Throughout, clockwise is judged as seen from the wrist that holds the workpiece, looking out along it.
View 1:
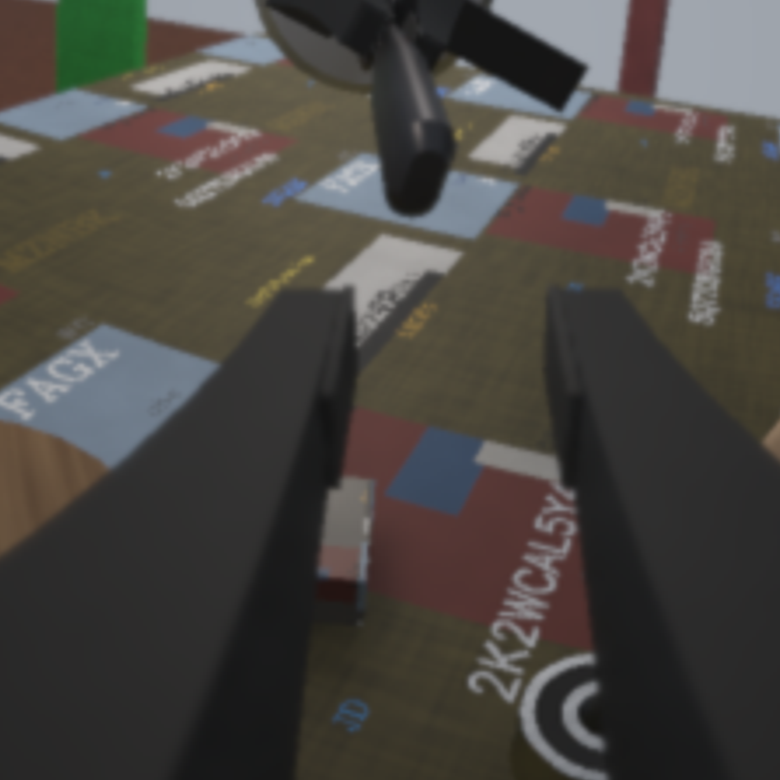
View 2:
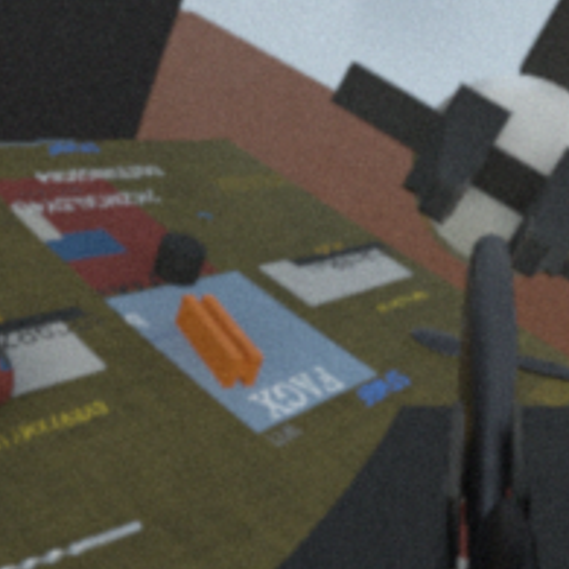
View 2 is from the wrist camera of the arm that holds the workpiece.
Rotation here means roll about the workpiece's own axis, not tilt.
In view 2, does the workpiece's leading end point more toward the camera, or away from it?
away
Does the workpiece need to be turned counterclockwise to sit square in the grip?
yes
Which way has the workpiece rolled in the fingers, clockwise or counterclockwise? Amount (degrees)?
clockwise, 11°
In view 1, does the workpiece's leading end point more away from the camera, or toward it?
toward
